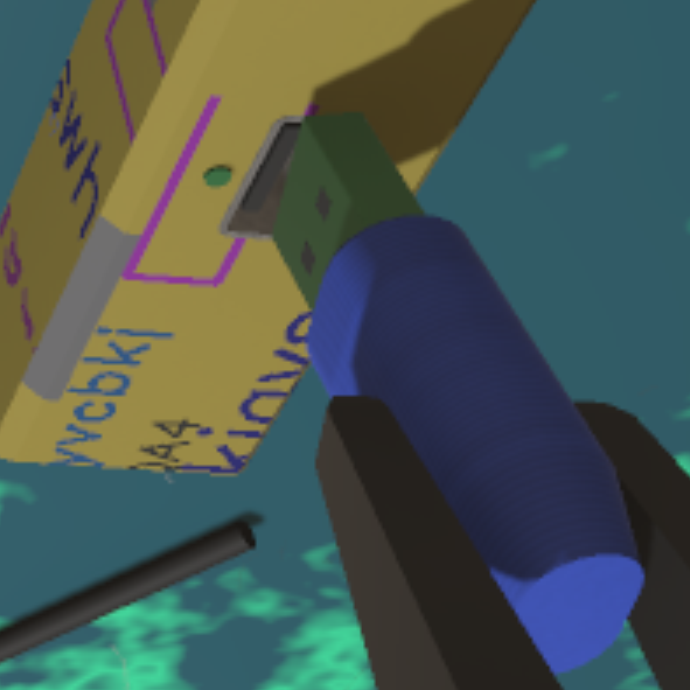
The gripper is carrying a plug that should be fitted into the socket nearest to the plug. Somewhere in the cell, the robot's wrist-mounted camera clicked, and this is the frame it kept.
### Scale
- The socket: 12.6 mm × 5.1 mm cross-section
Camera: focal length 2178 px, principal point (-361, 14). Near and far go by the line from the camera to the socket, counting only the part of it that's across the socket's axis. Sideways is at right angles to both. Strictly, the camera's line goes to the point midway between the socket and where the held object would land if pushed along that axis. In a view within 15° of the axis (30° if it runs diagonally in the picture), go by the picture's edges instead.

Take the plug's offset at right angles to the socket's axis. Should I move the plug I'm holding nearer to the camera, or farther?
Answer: I should move it farther.
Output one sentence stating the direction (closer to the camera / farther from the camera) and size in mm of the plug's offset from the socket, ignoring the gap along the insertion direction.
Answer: The plug is 2.7 mm closer to the camera.
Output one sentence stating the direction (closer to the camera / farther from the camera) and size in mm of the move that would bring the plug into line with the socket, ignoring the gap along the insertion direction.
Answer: Move it 2.7 mm farther from the camera.
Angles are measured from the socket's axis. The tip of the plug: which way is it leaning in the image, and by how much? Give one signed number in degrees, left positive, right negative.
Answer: 9°
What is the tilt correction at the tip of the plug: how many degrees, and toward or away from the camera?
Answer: 4° toward the camera
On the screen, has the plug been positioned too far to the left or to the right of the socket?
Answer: It has been positioned too far to the right.
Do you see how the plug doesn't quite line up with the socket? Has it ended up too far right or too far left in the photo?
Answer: It's ended up too far right.
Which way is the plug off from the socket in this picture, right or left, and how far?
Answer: Right, 2.0 mm
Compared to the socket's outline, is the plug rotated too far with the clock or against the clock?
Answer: against
